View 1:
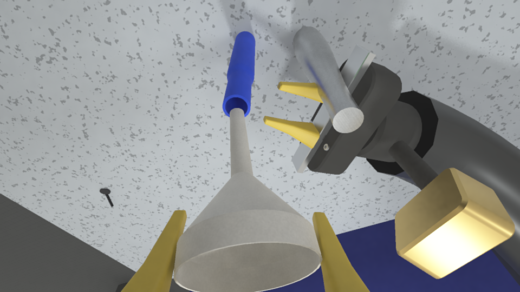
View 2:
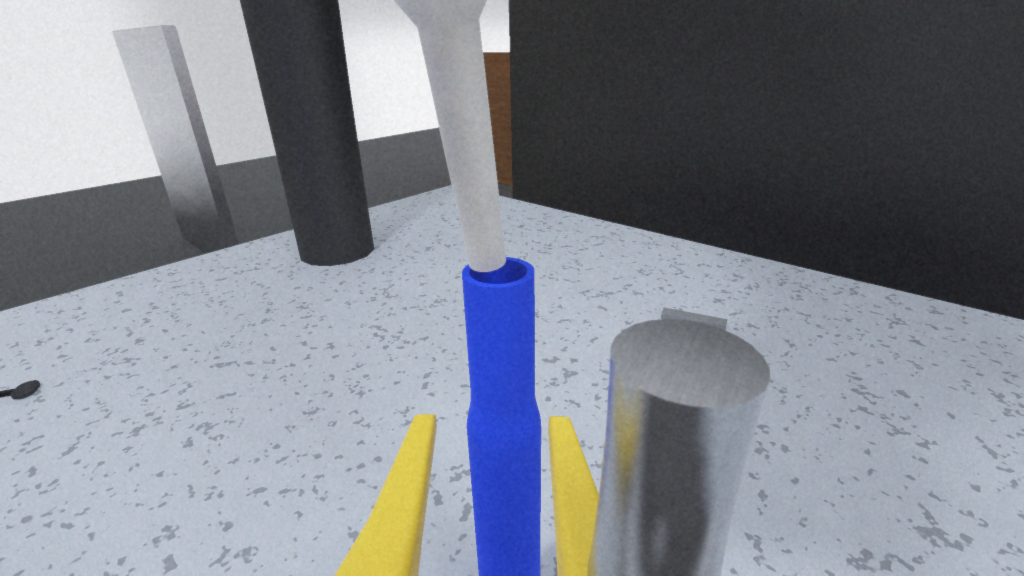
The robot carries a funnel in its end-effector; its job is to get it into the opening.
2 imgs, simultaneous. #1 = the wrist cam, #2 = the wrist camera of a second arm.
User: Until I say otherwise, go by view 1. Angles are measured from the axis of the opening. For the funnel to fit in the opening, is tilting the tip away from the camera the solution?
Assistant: Yes

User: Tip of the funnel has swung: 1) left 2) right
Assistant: 1

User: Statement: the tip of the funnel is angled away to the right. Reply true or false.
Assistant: false

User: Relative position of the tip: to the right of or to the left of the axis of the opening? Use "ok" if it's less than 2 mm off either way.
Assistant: ok

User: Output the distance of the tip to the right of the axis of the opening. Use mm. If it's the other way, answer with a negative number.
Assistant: 0.7

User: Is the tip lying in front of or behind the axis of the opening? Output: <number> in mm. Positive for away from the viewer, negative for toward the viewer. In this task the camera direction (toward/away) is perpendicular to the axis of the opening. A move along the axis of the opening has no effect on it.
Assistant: 2.5

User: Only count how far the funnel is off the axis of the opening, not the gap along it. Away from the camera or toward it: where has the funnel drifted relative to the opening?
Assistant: Away from it
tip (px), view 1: (236, 113)
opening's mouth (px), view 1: (236, 107)
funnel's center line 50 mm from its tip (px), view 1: (242, 183)
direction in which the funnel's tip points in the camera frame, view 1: [-0.12, -0.72, 0.69]
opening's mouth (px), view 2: (498, 271)
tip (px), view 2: (487, 261)
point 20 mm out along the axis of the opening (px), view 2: (495, 184)
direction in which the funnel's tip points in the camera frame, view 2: [0.11, 0.81, 0.58]
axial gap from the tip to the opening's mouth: 2.9 mm
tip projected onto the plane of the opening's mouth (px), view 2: (488, 273)
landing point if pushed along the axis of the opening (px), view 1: (237, 111)

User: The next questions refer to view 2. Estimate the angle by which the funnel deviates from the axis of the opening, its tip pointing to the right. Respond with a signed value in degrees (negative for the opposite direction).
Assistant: 6

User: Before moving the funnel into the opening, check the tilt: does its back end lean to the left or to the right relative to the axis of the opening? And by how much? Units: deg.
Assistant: left, 6°
